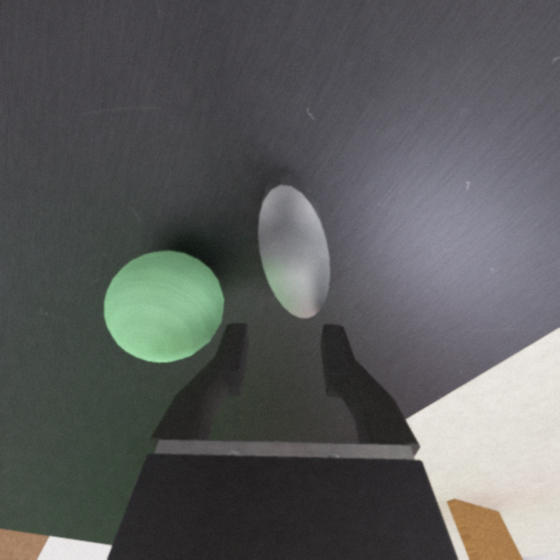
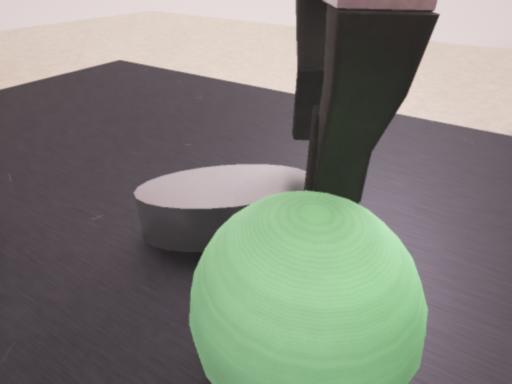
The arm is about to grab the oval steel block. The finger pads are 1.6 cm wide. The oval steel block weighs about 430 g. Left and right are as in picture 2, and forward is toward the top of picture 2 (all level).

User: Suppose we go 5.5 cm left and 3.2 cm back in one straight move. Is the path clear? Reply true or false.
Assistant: false
